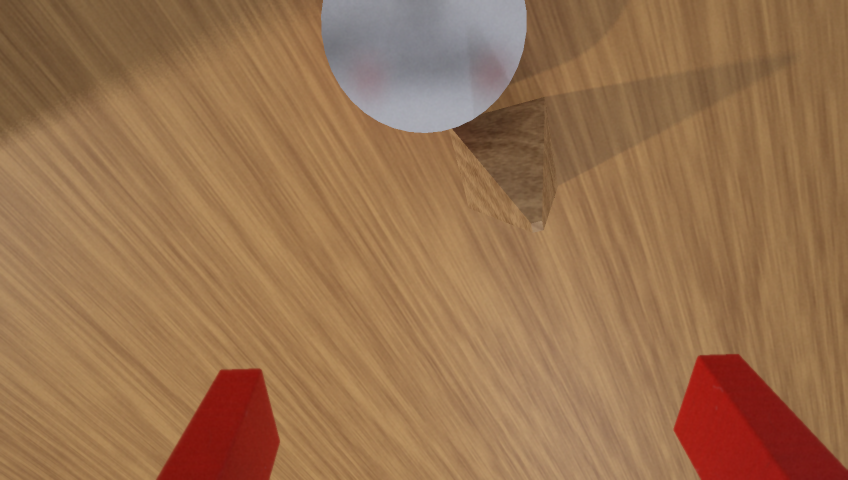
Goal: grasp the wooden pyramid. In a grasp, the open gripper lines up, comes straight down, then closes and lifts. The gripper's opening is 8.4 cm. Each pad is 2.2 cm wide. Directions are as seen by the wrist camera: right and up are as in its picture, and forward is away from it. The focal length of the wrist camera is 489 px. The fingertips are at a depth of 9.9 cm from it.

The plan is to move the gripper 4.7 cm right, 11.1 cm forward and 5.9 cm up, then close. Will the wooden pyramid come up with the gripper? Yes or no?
Yes

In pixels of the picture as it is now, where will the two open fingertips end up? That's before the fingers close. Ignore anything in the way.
(460, 182) and (656, 176)

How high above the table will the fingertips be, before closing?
5.9 cm
